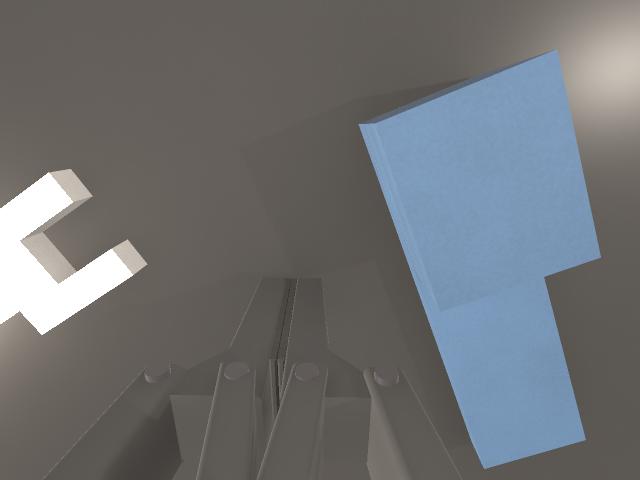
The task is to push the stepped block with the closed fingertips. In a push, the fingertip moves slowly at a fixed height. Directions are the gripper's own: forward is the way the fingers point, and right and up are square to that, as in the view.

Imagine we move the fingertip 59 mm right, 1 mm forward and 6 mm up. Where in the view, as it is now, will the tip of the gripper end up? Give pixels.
(488, 287)

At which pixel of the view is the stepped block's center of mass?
(474, 249)

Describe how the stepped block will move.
It slides, and turns counterclockwise by about 35° (seen from above).

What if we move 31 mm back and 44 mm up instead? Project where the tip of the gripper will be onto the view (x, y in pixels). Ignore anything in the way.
(272, 188)

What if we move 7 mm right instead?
(316, 302)

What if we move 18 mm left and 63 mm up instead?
(210, 75)
